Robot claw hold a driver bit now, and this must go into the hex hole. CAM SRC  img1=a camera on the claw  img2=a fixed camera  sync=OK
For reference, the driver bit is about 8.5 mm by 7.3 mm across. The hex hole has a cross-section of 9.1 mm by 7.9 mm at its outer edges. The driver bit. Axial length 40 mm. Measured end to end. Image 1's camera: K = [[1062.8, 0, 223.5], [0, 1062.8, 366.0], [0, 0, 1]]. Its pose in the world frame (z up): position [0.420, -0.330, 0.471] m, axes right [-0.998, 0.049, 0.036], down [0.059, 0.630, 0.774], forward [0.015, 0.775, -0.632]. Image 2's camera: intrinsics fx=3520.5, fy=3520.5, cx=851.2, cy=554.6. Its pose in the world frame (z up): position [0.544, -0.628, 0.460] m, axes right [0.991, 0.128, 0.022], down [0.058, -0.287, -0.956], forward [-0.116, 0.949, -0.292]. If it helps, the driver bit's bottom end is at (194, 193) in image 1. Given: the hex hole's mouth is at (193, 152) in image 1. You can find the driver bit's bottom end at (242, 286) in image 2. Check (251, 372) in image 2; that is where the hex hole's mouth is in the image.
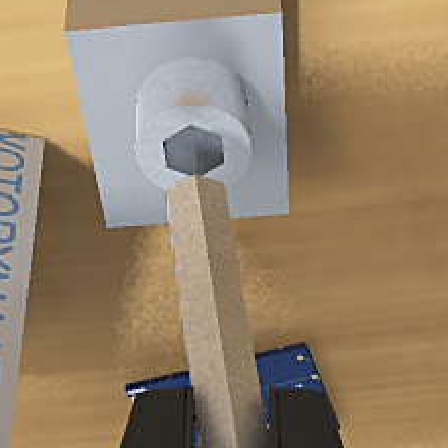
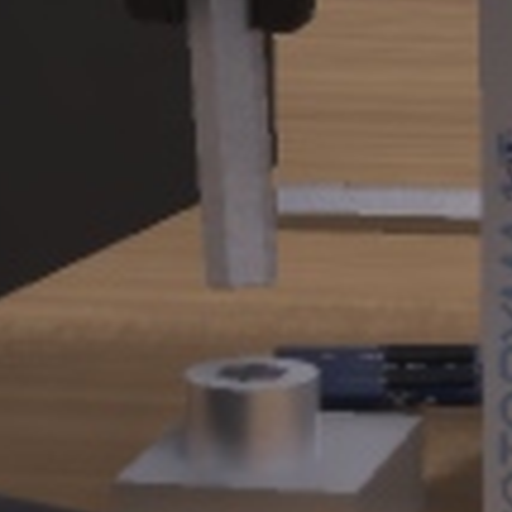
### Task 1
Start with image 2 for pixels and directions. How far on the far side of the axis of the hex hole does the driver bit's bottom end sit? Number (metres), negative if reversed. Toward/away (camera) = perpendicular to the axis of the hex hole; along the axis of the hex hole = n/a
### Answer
-0.002
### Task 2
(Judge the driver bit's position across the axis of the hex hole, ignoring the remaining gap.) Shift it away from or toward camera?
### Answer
Away
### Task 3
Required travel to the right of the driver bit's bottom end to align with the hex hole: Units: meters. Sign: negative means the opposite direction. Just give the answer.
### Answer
0.001
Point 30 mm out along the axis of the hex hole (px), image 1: (198, 318)
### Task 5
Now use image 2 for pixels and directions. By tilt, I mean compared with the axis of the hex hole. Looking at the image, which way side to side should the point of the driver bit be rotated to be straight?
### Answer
Left
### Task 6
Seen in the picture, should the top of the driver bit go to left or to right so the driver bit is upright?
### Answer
right
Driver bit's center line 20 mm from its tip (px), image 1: (215, 327)
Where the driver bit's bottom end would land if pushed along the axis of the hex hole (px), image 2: (245, 377)
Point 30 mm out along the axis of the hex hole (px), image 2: (244, 119)
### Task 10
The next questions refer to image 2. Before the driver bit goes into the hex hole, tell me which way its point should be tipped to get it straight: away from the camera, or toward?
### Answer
Away
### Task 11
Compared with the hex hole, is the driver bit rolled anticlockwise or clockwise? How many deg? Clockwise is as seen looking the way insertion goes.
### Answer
4° clockwise
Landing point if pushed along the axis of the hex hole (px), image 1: (193, 138)
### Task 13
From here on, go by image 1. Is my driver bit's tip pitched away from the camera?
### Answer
No.
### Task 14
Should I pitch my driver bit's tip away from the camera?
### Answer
Yes.
